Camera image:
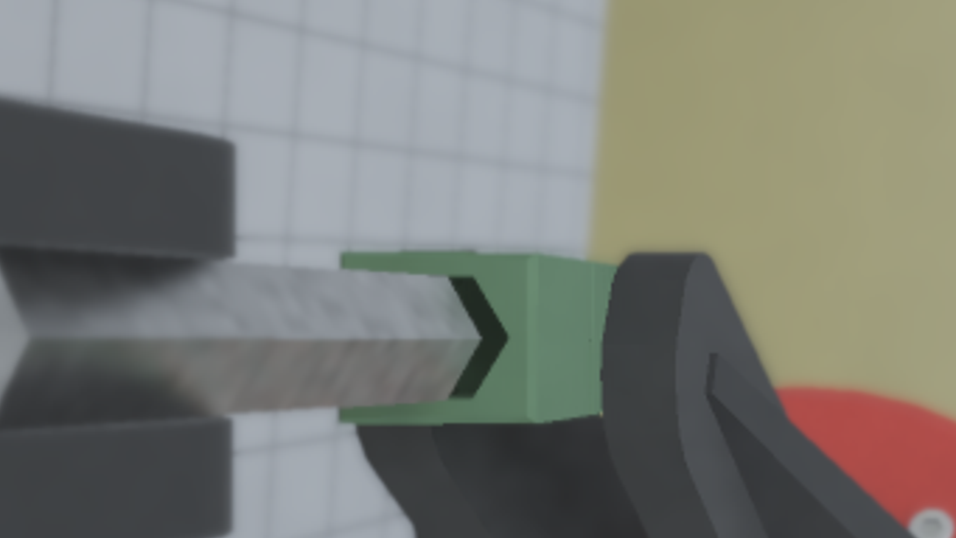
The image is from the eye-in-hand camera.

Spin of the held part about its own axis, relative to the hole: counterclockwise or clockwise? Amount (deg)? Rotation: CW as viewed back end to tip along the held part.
0 degrees
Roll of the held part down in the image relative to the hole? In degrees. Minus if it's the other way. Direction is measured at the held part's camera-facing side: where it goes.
0
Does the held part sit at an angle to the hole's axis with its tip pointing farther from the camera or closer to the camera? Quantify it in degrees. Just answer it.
Closer, 9 degrees
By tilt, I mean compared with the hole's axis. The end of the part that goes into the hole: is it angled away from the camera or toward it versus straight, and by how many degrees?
Toward the camera, 9°
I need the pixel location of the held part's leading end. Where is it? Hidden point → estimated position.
(417, 338)
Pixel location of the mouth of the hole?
(435, 337)
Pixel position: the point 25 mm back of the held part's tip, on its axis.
(24, 337)
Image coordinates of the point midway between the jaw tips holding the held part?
(168, 338)
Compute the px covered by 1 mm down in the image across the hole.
18.8
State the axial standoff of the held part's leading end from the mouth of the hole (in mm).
2.4 mm
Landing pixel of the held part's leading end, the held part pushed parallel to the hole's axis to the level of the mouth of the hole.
(435, 338)
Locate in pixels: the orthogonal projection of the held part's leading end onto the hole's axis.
(416, 337)
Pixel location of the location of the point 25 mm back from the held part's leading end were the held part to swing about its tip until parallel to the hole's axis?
(132, 339)
